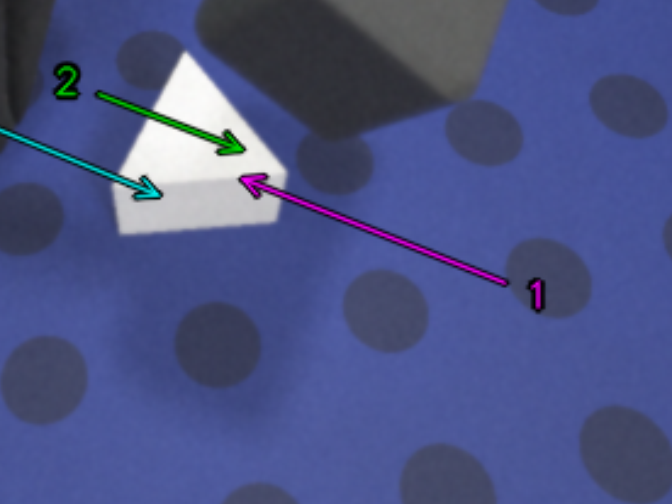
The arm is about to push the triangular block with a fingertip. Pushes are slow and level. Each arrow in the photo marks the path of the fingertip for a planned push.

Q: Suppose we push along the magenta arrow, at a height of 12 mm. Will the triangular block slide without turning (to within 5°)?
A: Yes.
